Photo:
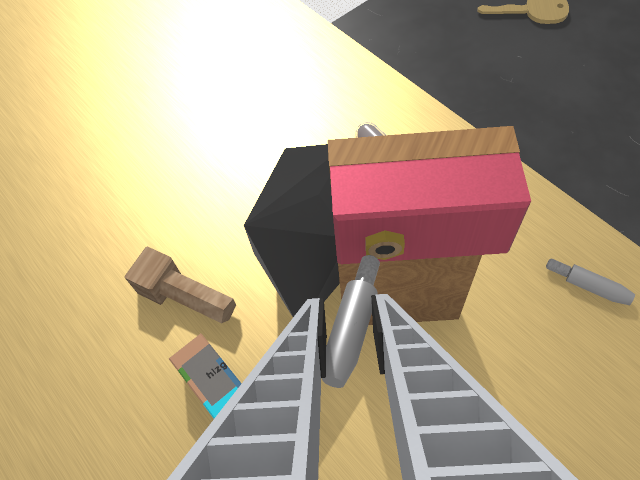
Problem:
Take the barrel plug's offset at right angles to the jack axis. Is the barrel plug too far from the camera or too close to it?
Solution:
Too far from the camera, by 1 mm.
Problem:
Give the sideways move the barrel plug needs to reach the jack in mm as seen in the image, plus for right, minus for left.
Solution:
+4 mm
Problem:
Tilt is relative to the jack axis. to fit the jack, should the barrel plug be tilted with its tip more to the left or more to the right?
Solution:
left
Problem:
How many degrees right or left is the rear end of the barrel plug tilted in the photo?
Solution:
18° left.
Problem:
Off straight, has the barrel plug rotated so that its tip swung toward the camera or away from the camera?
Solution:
Away from the camera
